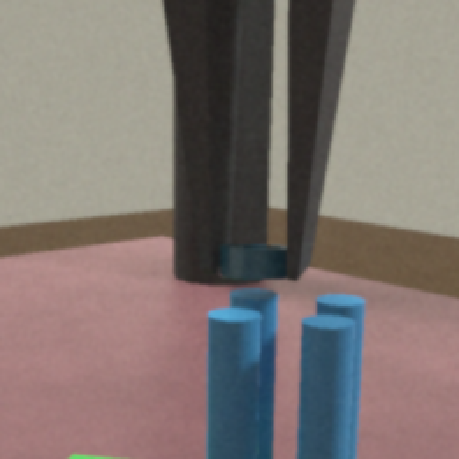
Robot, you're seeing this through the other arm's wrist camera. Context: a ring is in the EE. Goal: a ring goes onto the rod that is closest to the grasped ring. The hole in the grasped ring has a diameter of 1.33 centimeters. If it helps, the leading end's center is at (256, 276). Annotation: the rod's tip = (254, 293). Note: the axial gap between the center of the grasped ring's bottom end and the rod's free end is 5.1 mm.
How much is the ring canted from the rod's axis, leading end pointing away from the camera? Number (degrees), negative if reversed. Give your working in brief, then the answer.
If it were straight, the ring would be seen about 78° from end-on
It's seen about 85° from end-on
Its rear end leans 85 - 78 = 7° away from the camera, so its leading end points toward the camera
Answer: -7
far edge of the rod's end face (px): (254, 288)
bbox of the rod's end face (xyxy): [229, 288, 278, 299]
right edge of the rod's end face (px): (278, 294)
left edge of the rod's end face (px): (229, 293)
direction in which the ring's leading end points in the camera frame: [-0.03, 0.99, 0.15]
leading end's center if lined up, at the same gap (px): (254, 274)
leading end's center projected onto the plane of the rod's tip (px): (255, 295)
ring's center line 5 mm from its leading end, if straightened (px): (256, 257)
